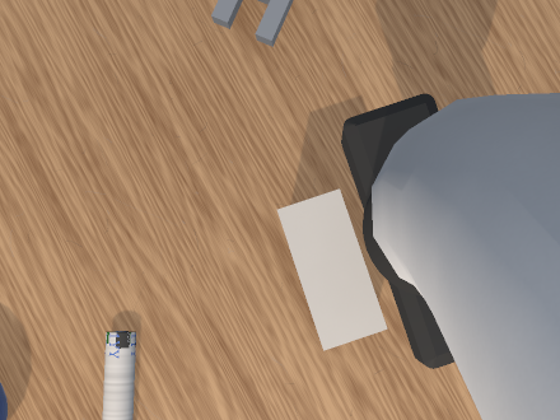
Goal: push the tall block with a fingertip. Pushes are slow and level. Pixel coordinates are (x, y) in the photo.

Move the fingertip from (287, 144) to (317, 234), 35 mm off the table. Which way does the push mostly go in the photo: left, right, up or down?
down

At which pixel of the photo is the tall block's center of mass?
(330, 271)

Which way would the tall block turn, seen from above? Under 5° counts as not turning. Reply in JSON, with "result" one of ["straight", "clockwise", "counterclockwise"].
{"result": "straight"}
